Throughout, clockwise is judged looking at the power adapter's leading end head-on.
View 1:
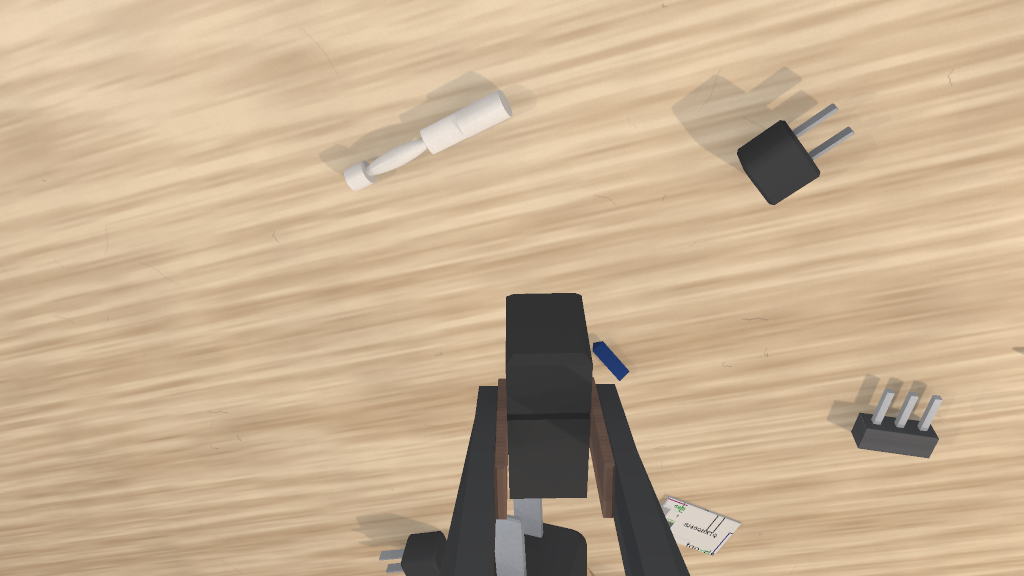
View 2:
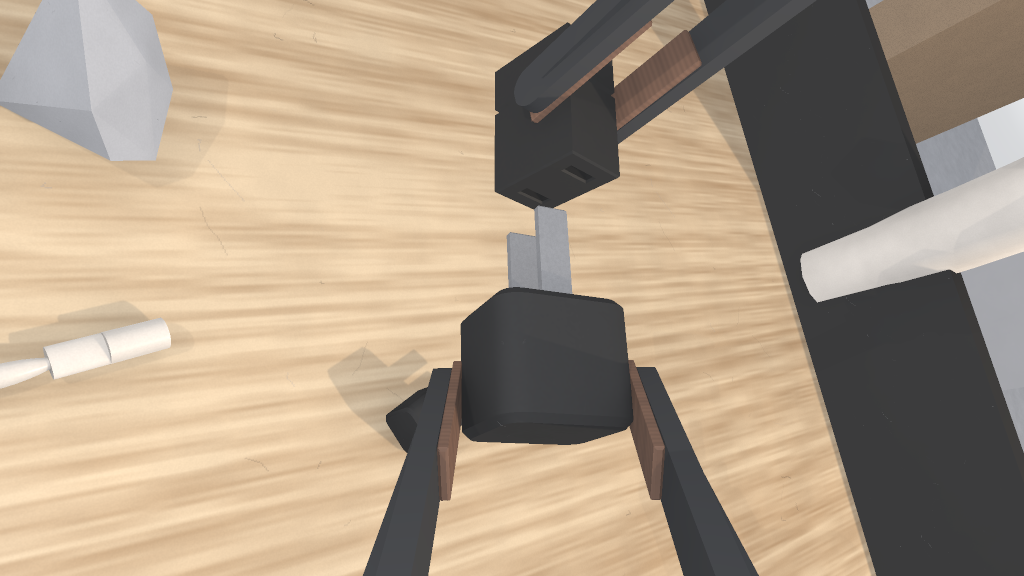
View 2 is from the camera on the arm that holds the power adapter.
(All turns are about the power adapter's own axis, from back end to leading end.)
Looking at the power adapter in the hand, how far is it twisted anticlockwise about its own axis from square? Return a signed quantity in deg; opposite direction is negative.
25.6
